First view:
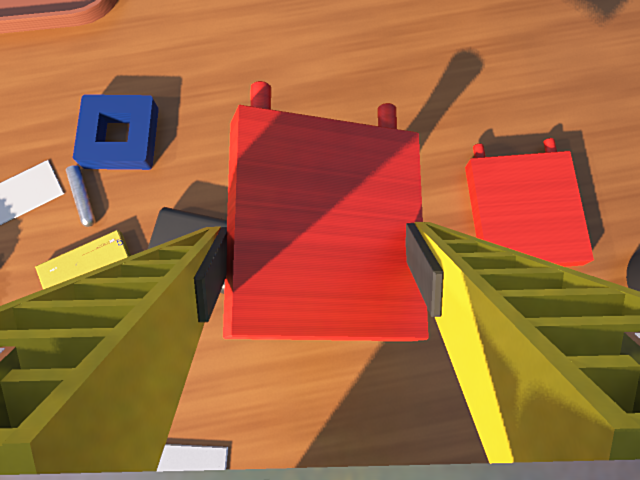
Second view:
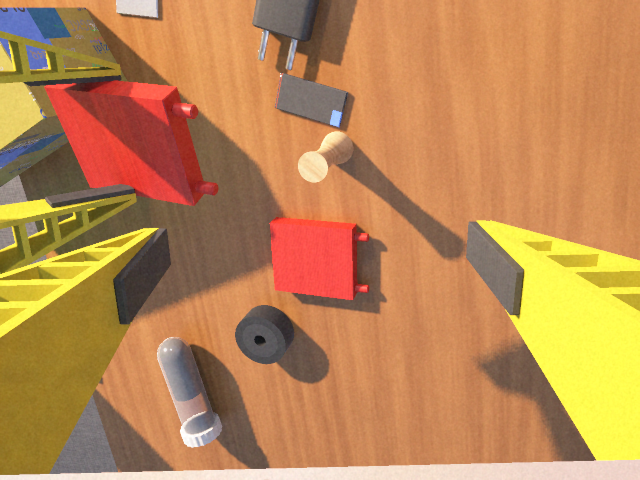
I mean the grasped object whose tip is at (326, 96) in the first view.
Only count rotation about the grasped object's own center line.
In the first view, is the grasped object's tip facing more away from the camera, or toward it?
Away
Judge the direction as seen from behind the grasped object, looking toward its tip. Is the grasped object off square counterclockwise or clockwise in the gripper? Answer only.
Clockwise
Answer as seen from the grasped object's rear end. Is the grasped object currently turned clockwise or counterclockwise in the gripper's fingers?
Clockwise
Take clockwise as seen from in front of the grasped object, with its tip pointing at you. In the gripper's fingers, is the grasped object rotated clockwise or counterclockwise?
Counterclockwise
